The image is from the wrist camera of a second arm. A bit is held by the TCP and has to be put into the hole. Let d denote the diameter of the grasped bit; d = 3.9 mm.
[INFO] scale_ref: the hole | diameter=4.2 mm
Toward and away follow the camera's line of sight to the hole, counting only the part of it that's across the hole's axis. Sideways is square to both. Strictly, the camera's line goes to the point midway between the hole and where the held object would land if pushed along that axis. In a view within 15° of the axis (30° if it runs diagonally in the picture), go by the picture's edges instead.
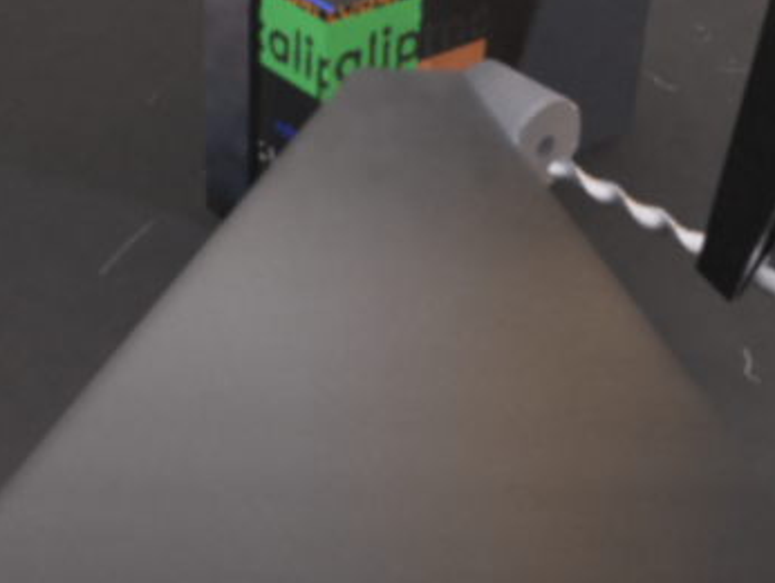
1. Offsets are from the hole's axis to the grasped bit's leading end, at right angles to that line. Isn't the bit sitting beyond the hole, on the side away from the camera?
Yes
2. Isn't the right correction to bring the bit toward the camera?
Yes
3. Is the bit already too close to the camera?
No
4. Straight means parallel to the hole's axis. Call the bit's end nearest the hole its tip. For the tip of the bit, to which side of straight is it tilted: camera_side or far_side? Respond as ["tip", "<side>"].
["tip", "camera_side"]
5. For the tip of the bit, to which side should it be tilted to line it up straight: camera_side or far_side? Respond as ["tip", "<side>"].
["tip", "far_side"]
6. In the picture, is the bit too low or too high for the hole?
It's too low in the picture.
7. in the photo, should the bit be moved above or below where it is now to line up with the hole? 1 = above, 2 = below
1
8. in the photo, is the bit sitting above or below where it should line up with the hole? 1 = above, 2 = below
2
